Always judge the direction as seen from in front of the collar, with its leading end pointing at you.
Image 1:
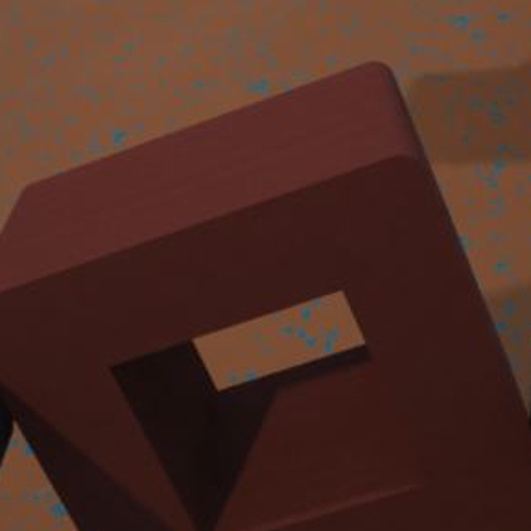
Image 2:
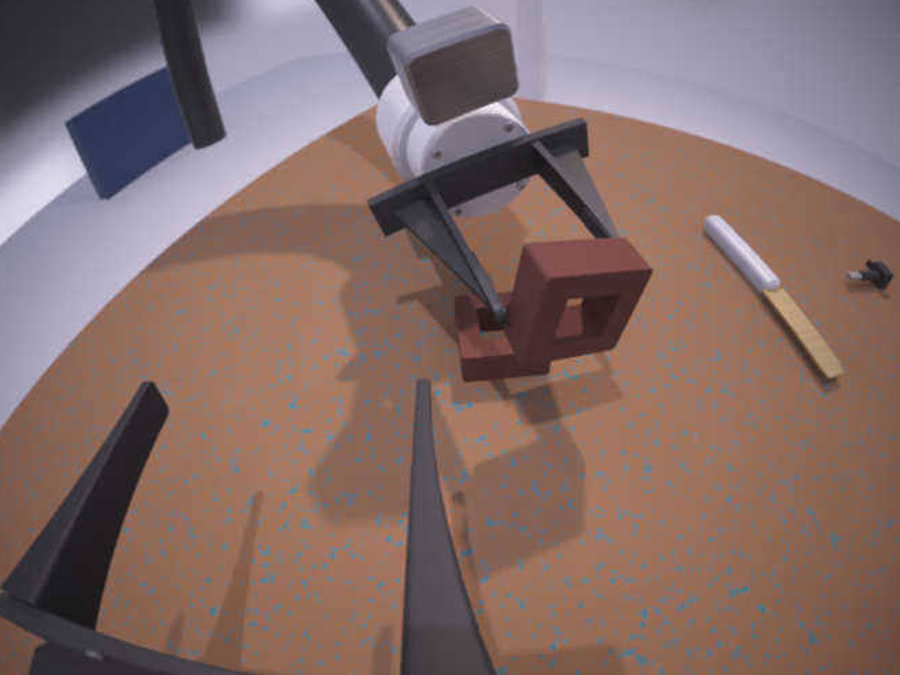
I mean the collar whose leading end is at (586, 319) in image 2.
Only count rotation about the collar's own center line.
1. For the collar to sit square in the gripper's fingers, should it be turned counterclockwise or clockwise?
counterclockwise
